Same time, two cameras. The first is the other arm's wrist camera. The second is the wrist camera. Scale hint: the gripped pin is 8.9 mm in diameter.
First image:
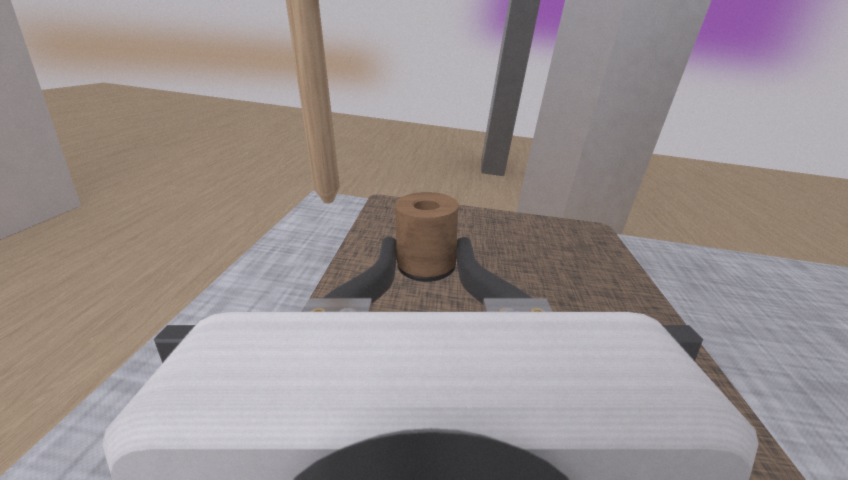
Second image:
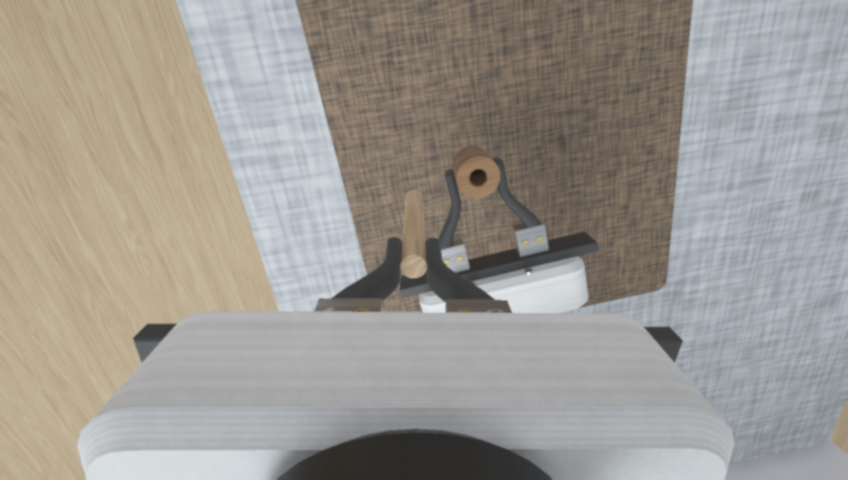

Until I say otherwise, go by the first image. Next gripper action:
Shift the gripped pin 34.1 mm right and 4.6 mm to the near side. Then slide it straight in.
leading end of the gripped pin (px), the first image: (328, 201)
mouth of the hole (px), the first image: (426, 203)
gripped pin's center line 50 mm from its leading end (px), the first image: (307, 41)
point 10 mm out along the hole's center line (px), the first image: (426, 176)
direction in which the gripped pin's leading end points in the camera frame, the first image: [0.00, 0.88, 0.48]
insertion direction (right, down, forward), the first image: [0.00, 0.88, 0.48]
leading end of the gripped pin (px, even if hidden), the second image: (414, 194)
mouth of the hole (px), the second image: (478, 177)
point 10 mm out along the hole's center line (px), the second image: (481, 183)
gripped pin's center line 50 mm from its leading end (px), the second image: (413, 233)
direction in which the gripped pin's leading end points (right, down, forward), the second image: [-0.02, -0.42, 0.91]
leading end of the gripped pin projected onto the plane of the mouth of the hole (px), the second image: (414, 194)
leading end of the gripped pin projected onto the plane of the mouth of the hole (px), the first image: (328, 203)
